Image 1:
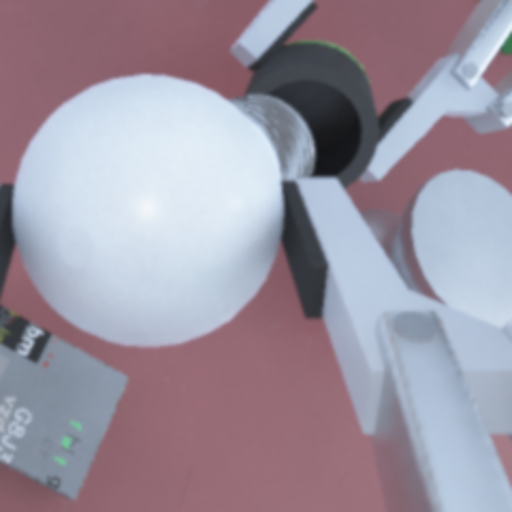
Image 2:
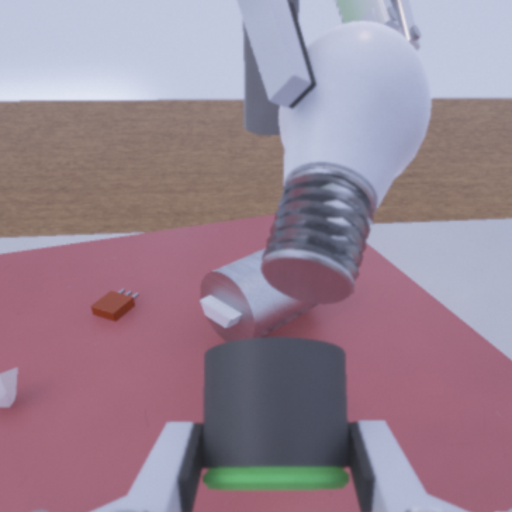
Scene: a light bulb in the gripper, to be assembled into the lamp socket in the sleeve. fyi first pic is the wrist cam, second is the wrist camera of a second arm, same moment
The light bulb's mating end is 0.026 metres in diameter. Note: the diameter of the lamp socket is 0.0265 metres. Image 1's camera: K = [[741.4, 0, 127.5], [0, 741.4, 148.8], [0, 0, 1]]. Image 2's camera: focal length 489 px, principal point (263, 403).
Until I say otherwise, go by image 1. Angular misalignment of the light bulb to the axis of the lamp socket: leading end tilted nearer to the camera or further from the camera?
Further
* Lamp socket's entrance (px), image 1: (305, 133)
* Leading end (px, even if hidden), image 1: (258, 151)
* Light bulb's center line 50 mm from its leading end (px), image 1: (156, 204)
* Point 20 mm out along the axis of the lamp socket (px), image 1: (302, 161)
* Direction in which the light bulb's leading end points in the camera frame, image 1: [0.48, -0.17, 0.86]
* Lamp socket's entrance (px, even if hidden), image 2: (274, 356)
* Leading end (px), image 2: (305, 282)
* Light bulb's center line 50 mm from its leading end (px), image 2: (350, 124)
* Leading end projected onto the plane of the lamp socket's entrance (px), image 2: (307, 361)
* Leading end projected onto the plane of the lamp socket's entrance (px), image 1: (265, 123)
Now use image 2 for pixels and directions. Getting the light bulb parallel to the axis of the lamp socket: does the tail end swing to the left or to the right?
Left
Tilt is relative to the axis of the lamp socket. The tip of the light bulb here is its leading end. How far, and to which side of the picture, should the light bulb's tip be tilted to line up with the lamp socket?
16° to the right
